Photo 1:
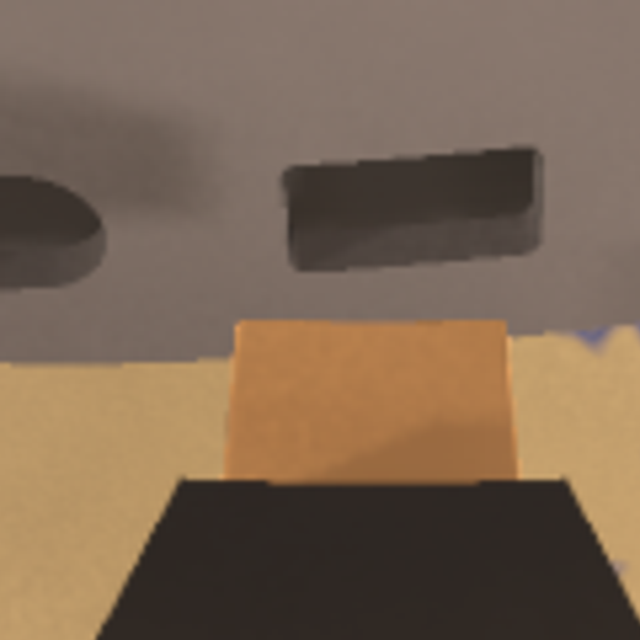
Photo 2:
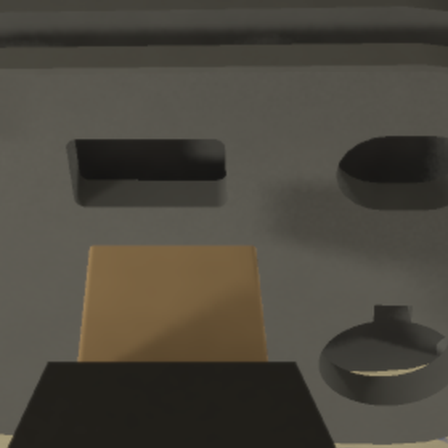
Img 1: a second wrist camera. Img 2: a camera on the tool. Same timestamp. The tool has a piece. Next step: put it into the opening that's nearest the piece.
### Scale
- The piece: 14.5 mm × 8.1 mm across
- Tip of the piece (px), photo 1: [371, 365]
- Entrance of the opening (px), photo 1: [413, 213]
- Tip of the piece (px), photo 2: [172, 275]
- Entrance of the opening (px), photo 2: [147, 174]
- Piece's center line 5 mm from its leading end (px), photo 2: [172, 327]
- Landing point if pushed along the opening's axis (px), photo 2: [179, 173]
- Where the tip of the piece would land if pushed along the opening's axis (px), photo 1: [361, 217]
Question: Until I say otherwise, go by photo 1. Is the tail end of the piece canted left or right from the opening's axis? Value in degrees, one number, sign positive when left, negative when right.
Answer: 3
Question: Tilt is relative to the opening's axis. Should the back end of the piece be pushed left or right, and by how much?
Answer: Right, 3°
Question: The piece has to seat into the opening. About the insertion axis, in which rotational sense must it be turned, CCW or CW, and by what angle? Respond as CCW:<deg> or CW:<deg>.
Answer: CCW:3
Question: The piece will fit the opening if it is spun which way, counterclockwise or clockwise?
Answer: counterclockwise
